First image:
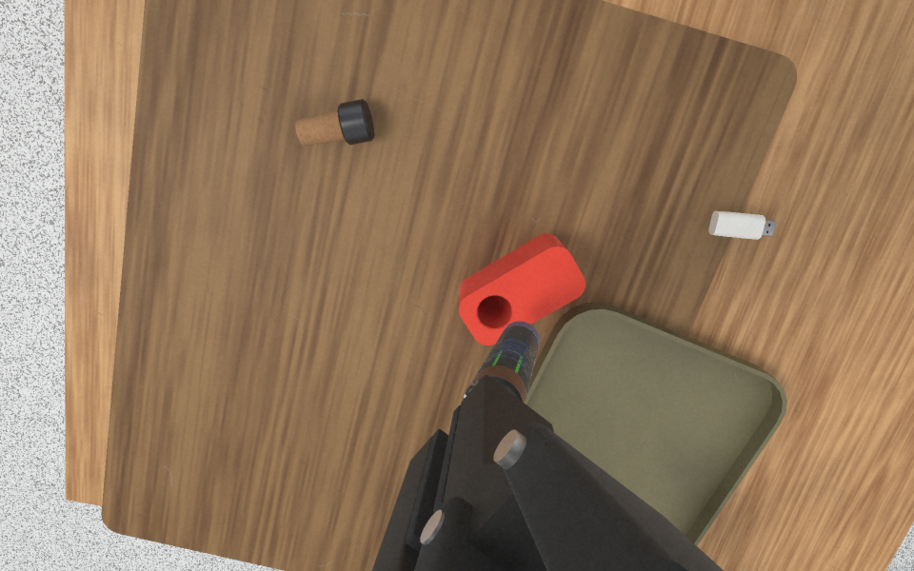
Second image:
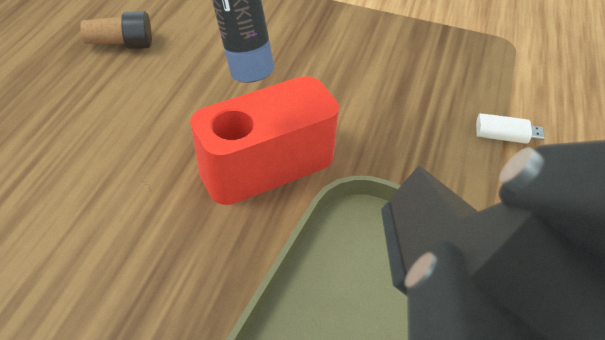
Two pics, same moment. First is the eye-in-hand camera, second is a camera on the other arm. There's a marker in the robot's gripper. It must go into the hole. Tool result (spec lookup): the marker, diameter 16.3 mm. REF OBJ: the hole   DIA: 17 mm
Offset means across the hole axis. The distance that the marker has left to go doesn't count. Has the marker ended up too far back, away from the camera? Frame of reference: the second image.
No
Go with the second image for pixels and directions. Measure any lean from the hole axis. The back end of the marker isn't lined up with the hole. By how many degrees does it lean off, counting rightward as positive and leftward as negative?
-9°
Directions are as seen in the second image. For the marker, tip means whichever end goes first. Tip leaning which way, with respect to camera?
Toward the camera.
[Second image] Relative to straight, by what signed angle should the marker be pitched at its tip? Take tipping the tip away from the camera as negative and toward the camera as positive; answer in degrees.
-13°
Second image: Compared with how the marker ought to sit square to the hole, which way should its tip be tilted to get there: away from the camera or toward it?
Away from the camera
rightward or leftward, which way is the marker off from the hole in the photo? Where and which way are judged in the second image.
rightward
